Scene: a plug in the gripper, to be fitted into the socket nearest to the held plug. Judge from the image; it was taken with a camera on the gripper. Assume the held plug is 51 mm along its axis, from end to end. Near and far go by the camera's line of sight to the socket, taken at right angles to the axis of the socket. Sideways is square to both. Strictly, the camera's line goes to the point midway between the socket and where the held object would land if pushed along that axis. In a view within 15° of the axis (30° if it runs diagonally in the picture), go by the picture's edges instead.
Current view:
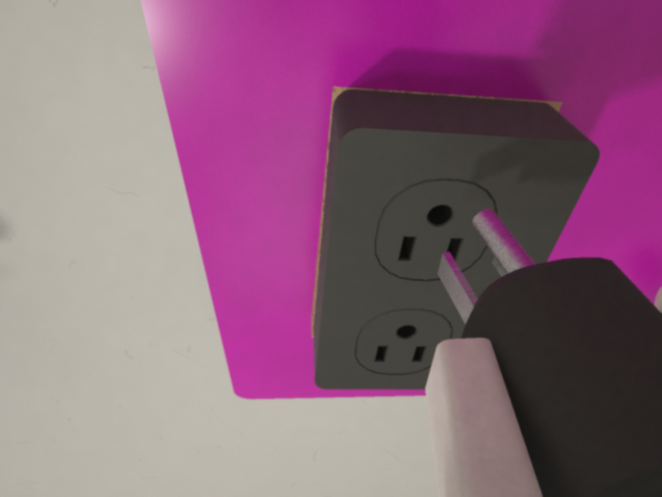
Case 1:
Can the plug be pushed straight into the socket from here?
Not yet. Swing the plug's rear end 7° left and 10° to the near side, pivoting on its tip. Turn it 6° clockwise, as seen from its rear end. Move the plug 8.0 mm left and 12.4 mm to the far side. Then slide it straight in.
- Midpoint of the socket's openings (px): [434, 234]
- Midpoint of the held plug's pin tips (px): [476, 238]
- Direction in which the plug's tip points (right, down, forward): [-0.24, -0.69, 0.68]
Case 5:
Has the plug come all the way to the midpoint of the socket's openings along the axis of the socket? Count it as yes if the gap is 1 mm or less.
No
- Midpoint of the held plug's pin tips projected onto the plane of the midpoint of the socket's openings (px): [449, 185]
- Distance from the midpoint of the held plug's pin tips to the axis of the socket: 14.7 mm
